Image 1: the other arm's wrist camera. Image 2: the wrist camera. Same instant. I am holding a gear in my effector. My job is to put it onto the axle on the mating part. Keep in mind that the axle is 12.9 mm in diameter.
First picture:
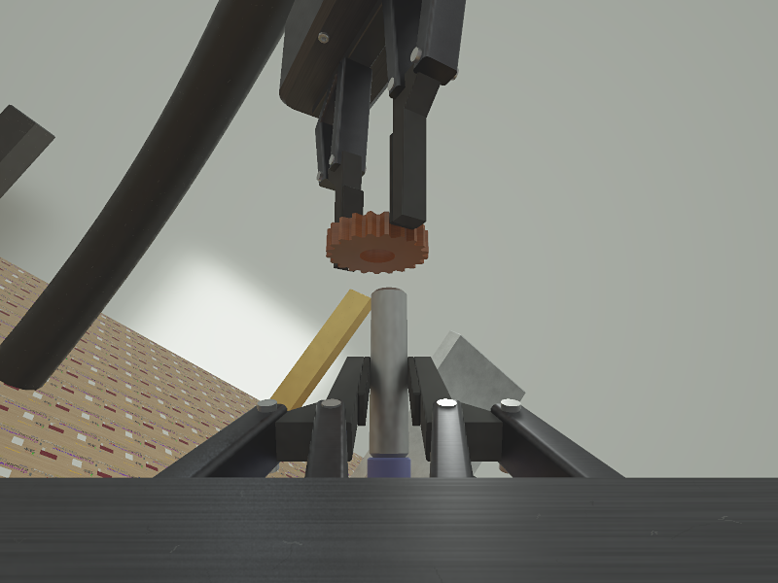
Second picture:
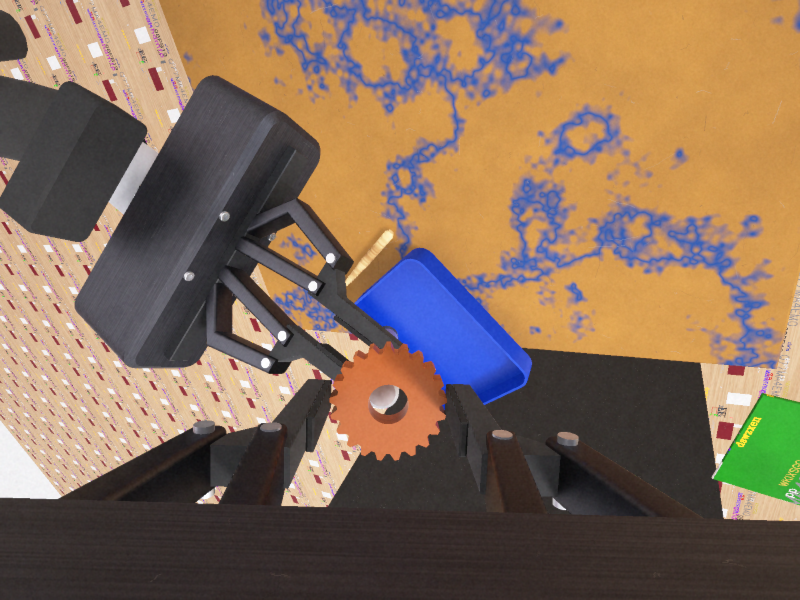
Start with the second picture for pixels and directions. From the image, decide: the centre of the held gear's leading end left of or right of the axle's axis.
Right
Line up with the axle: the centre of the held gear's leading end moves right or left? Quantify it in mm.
Left, 2.5 mm
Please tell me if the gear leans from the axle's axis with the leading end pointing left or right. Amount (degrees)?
0 degrees
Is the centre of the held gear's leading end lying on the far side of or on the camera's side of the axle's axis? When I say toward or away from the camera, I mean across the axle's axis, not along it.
Camera's side
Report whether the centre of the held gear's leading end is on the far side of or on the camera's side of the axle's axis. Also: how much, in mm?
Camera's side, 3.5 mm
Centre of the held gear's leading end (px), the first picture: (377, 256)
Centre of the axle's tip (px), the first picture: (388, 291)
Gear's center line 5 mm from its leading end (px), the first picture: (377, 243)
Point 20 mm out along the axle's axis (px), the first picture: (388, 241)
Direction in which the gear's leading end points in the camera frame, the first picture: [0.00, 0.95, -0.32]
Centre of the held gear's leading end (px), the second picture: (388, 396)
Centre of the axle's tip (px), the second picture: (381, 393)
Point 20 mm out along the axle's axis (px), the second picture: (380, 411)
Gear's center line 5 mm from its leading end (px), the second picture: (388, 401)
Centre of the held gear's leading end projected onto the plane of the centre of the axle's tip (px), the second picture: (389, 384)
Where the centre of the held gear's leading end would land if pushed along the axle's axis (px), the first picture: (377, 292)
